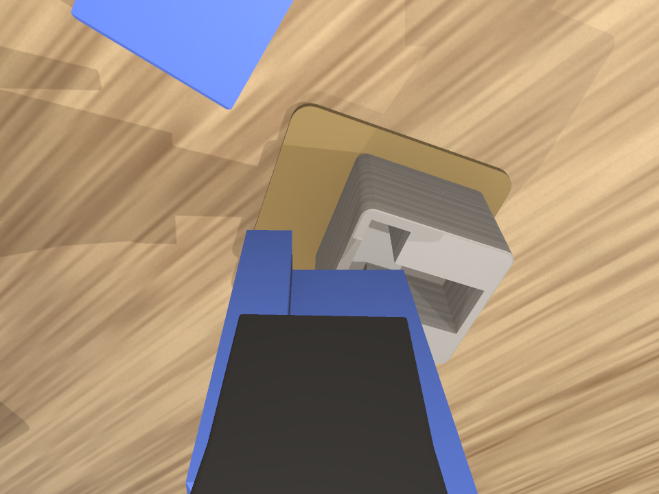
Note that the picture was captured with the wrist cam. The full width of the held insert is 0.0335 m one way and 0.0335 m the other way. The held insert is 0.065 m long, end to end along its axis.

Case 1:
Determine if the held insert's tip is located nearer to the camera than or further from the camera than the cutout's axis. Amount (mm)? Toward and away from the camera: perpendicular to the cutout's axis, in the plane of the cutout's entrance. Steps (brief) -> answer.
Tip at (325, 296), cutout at (408, 295)
Gap along the axis ≈ 11.3 mm
Pushed straight in, it lands at (326, 267)
Its miss has a component of 34.2 px nearer to the camera
Scale that way ≈ 3.27 px/mm
Offset = 34.2 / 3.27 = 10.5 mm
Answer: Nearer, 10.5 mm
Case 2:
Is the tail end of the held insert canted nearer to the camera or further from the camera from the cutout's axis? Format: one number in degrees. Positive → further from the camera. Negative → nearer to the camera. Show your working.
Tip at (325, 296)
10 mm back along its center line: (327, 321)
If it were straight, that would be at (325, 326)
The difference has a component of 4.3 px nearer to the camera
At about 3.67 px/mm, that's 4.3 / 3.67 = 1.2 mm
Its tail end leans asin(1.2 / 10) = 7° that way, so its tip points further from the camera
Answer: -7
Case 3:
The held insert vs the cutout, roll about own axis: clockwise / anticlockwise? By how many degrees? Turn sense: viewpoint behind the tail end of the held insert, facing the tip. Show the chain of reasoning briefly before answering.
Across its tip, its midline runs from (254, 297) to (396, 296)
Matched to the cutout, that would run from (257, 277) to (391, 315)
So it's rolled about 19° anticlockwise
Answer: Anticlockwise, 19°
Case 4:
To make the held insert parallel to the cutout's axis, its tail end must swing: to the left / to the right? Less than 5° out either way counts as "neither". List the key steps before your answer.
Tip at (325, 296)
10 mm back along its center line: (327, 321)
If it were straight, that would be at (325, 326)
The difference has a component of 2.6 px to the right
At about 4.79 px/mm, that's 2.6 / 4.79 = 0.5 mm
Its tail end leans asin(0.5 / 10) = 3° that way, so its tip points to the left
Answer: neither
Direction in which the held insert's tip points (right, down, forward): [-0.03, -0.44, 0.90]
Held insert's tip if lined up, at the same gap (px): (414, 325)
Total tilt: 7°
